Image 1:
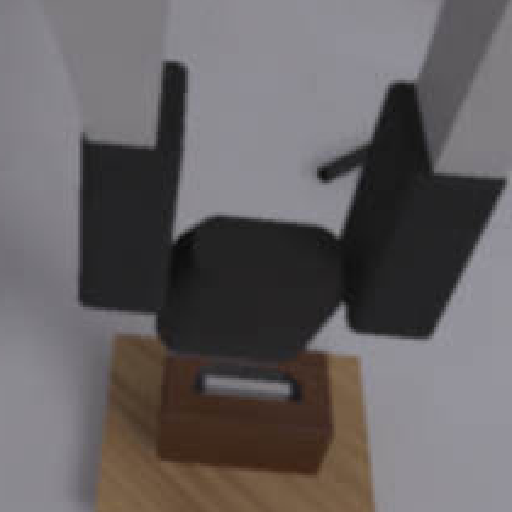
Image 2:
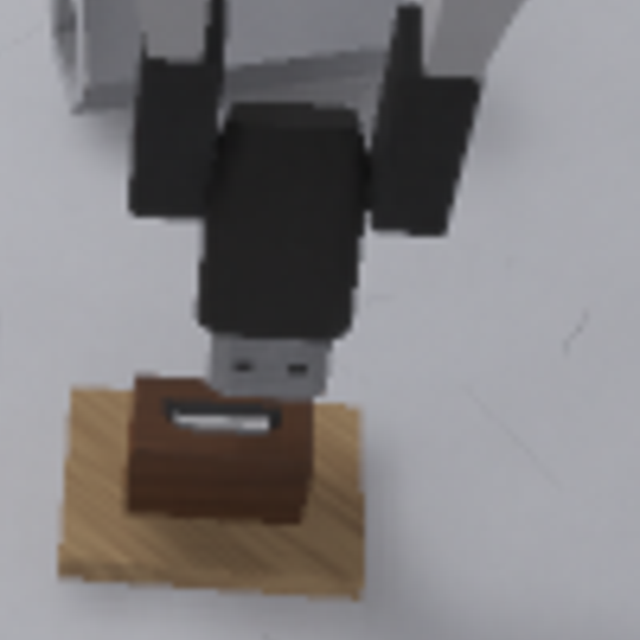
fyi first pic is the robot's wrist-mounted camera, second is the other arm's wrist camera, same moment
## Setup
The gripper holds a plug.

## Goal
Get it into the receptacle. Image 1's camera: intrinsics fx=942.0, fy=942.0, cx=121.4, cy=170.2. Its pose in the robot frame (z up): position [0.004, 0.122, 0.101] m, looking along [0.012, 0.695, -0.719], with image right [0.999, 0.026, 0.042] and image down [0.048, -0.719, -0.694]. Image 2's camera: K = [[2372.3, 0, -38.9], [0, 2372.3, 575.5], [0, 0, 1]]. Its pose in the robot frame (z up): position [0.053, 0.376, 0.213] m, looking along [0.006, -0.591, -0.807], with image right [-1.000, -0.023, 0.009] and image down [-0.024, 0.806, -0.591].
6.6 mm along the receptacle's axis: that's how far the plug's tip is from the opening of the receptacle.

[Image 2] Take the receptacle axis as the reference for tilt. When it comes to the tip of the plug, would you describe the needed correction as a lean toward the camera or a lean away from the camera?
Away

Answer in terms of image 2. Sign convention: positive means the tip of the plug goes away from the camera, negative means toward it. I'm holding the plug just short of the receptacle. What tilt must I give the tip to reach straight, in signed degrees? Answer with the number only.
19

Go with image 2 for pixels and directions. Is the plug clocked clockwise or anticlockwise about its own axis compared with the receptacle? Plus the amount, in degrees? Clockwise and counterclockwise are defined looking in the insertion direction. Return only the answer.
0°

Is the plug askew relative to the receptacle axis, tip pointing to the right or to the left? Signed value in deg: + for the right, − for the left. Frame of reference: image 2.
3

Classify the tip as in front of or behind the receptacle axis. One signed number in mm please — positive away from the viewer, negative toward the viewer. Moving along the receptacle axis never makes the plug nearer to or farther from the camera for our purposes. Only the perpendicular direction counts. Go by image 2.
0

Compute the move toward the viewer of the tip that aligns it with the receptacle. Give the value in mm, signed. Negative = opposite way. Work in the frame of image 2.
0
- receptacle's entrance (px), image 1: (248, 381)
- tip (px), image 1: (220, 344)
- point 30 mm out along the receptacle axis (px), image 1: (286, 236)
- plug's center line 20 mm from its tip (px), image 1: (243, 298)
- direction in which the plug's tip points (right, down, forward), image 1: [-0.03, 0.42, 0.91]
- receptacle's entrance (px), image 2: (223, 417)
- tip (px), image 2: (266, 390)
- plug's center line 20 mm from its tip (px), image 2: (281, 237)
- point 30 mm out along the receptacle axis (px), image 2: (249, 243)
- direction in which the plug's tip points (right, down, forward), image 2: [-0.01, 0.82, 0.57]
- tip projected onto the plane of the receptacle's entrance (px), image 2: (260, 425)
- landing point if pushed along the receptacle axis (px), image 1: (214, 372)
